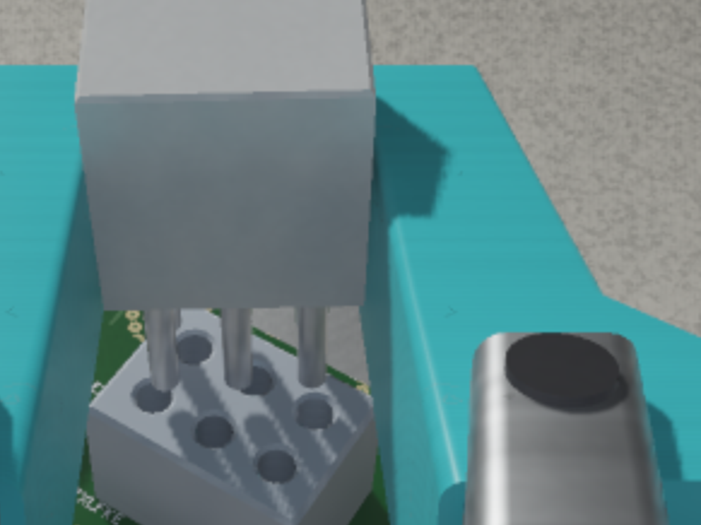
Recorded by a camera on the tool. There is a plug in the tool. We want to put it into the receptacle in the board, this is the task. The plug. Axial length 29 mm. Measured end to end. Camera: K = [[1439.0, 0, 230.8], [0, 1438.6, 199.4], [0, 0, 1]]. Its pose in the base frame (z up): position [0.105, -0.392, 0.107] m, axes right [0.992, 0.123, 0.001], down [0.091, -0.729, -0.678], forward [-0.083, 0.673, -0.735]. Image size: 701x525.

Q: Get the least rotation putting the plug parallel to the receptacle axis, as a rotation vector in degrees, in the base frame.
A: [1, 2, 0]
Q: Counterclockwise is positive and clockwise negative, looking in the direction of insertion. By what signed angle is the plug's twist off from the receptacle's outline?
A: +33°
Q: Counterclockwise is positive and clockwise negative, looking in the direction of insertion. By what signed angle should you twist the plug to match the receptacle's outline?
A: -33°
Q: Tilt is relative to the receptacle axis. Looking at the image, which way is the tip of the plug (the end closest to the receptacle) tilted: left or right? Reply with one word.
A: right
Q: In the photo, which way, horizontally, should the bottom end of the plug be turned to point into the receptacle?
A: Left
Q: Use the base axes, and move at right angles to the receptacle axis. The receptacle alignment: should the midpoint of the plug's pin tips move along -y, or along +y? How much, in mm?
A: 3.5 mm -y
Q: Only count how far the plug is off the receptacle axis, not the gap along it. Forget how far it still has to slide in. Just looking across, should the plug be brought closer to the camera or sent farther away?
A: closer
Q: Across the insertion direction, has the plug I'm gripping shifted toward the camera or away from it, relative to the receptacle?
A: It has shifted away from the camera.
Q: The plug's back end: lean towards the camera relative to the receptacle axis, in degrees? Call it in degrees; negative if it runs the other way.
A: -1
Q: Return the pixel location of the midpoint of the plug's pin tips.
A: x=238, y=349
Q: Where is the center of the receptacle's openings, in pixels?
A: x=234, y=403
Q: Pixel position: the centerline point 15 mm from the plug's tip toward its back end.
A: x=232, y=201
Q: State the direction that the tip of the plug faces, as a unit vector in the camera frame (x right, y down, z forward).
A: [0.03, 0.70, 0.72]
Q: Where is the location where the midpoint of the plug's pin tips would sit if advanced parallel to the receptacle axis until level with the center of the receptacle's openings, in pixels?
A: x=238, y=362
